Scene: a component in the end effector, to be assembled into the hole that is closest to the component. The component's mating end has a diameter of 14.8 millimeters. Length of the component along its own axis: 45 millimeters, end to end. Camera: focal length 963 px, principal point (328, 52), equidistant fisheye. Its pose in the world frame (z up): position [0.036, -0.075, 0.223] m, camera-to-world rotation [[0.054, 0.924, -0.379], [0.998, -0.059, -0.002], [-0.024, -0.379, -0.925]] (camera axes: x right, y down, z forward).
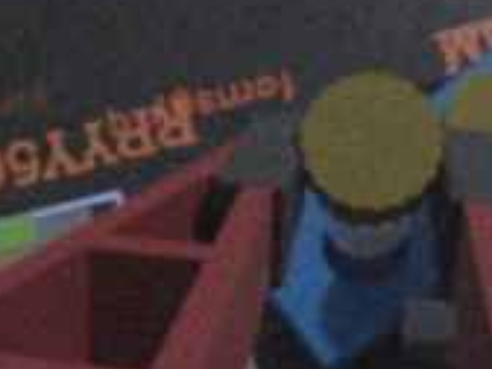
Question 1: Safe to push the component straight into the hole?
Yes. It's lined up and straight, so push it straight in.
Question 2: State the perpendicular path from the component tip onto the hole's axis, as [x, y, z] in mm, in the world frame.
[-0.3, 0.2, 0.0]
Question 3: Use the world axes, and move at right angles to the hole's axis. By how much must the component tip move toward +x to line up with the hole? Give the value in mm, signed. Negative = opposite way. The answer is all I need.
-0.3
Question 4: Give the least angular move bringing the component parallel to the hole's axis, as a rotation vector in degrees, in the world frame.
[0, 0, 0]
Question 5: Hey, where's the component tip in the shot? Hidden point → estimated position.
(366, 216)
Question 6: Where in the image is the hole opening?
(365, 241)
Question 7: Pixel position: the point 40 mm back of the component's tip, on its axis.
(371, 151)
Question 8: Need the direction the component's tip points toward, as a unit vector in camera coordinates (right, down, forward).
[0.02, 0.38, 0.93]
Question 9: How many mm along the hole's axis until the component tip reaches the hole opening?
Unclear from nearly end-on: roughly 10 to 30 mm. A side view would settle it.
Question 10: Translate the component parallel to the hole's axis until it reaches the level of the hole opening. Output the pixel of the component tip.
(365, 243)
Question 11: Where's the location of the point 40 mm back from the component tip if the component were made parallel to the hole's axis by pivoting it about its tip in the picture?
(371, 151)
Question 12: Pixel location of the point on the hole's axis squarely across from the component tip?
(367, 214)
